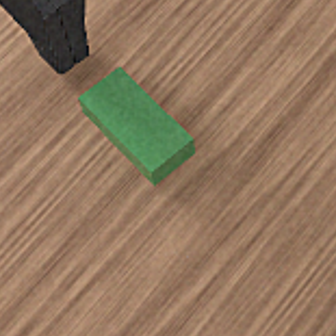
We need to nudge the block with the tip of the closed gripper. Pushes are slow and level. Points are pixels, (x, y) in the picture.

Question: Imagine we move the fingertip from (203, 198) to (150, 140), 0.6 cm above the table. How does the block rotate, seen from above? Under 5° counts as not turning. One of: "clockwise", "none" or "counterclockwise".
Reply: none
